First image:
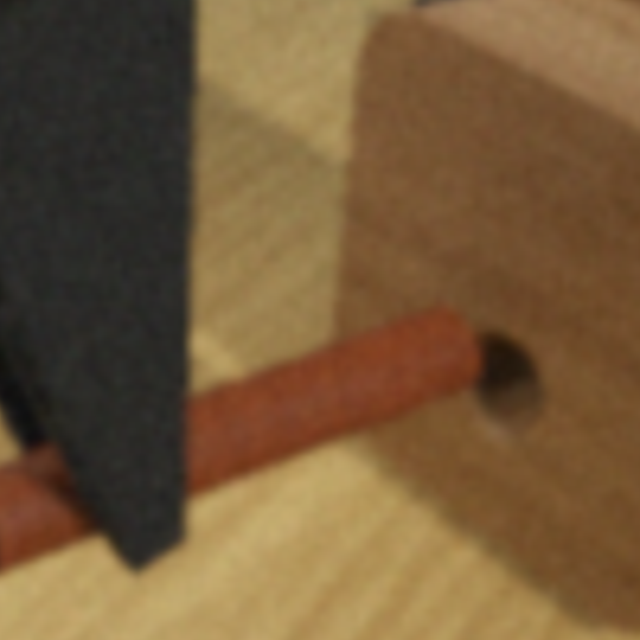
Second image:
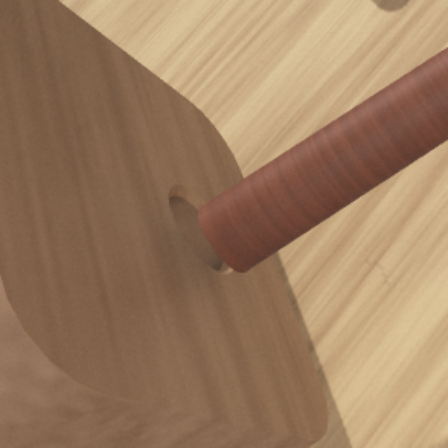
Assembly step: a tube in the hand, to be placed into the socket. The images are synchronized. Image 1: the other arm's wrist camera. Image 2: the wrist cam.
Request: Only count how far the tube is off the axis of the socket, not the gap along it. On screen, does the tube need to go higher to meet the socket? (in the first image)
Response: No
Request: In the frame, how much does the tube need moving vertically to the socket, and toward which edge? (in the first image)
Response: 6 mm, toward the bottom edge
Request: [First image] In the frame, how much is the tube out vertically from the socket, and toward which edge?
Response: 6 mm, toward the top edge
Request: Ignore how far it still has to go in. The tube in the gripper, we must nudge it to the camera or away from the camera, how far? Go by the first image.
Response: To the camera, 2 mm.
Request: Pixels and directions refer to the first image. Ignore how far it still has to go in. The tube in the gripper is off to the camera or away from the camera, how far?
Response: Away from the camera, 2 mm.
